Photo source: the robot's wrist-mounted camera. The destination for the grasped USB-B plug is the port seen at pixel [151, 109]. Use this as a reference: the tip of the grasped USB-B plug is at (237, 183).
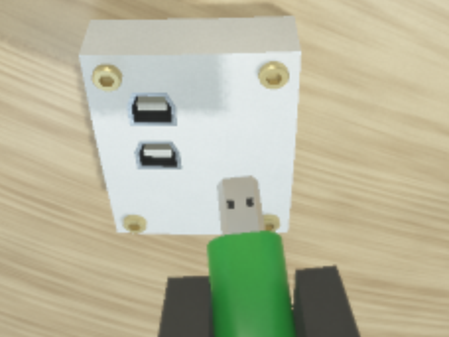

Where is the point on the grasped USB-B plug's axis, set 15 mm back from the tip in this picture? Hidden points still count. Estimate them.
(245, 255)
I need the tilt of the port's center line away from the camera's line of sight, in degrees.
43 deg
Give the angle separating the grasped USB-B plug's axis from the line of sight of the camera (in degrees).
66 deg
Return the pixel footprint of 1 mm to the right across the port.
4.5
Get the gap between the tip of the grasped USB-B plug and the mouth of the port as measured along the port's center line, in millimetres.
21.0 mm
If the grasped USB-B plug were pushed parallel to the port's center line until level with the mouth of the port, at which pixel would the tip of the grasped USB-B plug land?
(235, 111)
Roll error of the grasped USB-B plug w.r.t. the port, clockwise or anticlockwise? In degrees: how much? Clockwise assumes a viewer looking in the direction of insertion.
anticlockwise, 2 deg
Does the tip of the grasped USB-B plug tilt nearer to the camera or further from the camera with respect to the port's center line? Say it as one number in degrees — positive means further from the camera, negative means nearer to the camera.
-16
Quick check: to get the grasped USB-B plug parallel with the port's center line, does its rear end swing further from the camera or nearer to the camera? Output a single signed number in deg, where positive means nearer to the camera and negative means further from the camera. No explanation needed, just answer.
16
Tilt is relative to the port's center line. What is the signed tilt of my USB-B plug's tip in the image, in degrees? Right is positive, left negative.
-7°
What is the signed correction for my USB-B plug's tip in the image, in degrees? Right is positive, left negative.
7°
